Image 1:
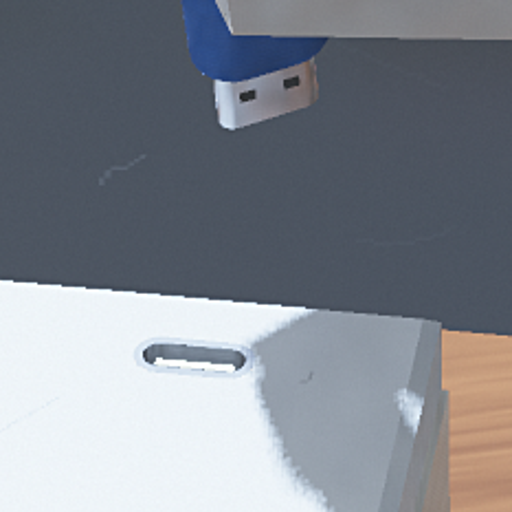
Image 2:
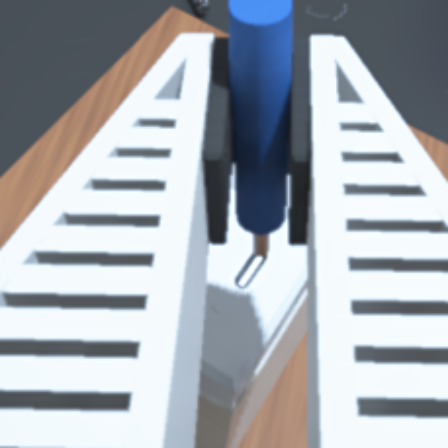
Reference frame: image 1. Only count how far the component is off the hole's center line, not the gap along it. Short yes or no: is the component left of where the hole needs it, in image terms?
No

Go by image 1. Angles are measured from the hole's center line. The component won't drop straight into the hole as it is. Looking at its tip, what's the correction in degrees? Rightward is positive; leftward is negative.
-3.7°

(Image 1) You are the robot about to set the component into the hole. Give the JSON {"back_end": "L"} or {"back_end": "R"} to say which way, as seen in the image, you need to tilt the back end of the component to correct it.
{"back_end": "R"}

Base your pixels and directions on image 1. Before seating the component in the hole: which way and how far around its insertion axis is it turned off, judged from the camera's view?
counterclockwise 28.7°

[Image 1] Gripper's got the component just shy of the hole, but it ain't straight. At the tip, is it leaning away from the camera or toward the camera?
Away

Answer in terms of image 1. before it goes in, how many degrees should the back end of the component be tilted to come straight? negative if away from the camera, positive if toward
-7.0°

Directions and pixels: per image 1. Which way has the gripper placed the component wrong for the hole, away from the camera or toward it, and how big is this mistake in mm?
Away from the camera, 1.7 mm.

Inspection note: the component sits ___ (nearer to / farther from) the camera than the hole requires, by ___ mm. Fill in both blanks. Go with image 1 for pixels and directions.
Farther from, 1.7 mm

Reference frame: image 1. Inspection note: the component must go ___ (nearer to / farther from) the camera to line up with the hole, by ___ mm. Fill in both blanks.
Nearer to, 1.7 mm
